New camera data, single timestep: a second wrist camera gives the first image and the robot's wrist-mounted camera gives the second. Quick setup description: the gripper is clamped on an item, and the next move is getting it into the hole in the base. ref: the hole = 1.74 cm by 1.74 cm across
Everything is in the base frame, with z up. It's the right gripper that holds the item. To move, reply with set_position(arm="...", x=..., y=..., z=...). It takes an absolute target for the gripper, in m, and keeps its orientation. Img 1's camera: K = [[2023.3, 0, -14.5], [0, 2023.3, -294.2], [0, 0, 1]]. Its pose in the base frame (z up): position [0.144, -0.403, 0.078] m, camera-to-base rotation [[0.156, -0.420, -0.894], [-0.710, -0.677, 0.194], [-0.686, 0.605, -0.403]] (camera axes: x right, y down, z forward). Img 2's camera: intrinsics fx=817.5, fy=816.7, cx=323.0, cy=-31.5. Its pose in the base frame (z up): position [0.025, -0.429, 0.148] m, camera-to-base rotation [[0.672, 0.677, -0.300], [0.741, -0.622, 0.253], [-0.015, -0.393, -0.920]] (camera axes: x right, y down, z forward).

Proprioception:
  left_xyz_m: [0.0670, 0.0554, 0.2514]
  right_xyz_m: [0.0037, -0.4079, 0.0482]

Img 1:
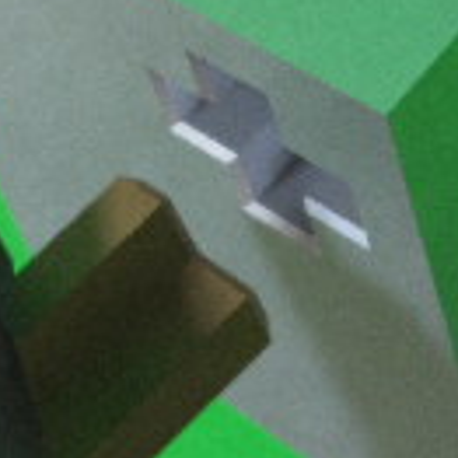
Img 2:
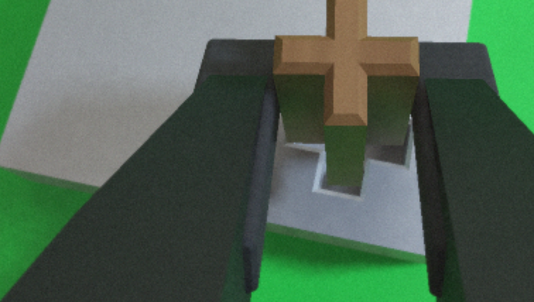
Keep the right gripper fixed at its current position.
set_position(arm="right", x=0.0037, y=-0.4079, z=0.0482)
